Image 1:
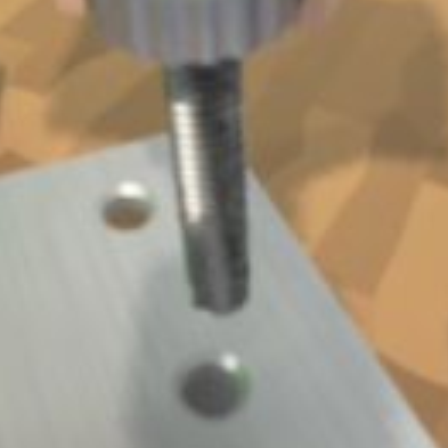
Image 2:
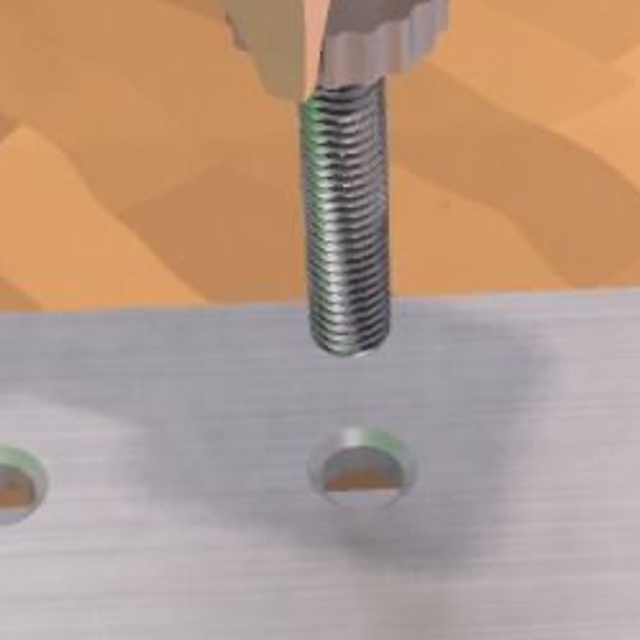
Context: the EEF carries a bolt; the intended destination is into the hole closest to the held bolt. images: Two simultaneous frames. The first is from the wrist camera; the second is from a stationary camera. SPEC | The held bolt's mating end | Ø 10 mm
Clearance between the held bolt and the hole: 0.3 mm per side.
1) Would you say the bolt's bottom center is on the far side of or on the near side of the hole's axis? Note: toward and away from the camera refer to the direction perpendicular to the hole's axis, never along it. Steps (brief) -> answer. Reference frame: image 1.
Image 1: bottom at (219, 293), hole at (211, 384)
Image 2: bottom at (350, 329), hole at (362, 468)
Let g be the gap along the axis, d the offset away from image 1's camera, and s the offset to the right in image 1
s ≈ 0.0 mm
In image 1 it looks 13.8 mm out along the axis: 0.51 g + 0.86 d = 13.8
In image 2 it looks -2.0 mm across the axis (right is positive): -0.92 d + 0.39 s = -2.0
Solving: g = 23.4 mm, d = 2.2 mm
So: Far side

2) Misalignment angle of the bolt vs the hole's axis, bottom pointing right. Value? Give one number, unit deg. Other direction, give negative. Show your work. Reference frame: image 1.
Bottom at (219, 293)
50 mm back along its center line: (198, 29)
If it were straight, that would be at (241, 31)
The difference has a component of 43.0 px left
At about 8.56 px/mm, that's 43.0 / 8.56 = 5.0 mm
Its tail end leans asin(5.0 / 50) = 6° that way, so its bottom points right
So: 6

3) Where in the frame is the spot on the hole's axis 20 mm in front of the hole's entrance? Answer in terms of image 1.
(217, 317)

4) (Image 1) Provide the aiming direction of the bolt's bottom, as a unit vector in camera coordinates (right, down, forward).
[0.11, 0.76, 0.64]

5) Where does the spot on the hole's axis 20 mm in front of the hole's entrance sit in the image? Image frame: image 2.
(366, 354)

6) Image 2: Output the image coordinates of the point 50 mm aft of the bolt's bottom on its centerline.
(338, 31)

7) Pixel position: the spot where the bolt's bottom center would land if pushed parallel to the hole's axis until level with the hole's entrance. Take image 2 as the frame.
(346, 463)

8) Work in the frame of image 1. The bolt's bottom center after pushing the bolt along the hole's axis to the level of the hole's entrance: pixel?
(212, 374)
